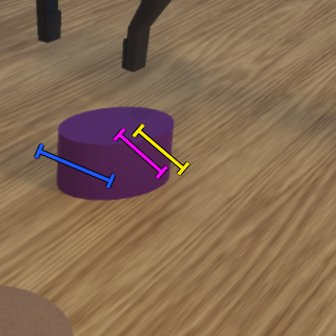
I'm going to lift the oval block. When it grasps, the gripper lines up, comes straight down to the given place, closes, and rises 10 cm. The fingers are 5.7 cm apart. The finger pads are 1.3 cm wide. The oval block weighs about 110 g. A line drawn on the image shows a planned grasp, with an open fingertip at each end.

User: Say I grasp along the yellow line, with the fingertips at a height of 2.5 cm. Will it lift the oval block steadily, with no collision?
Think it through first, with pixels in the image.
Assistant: Open fingertips: (138, 130) and (183, 168)
Way in: a finger hits the oval block at (146, 109).
Answer: No
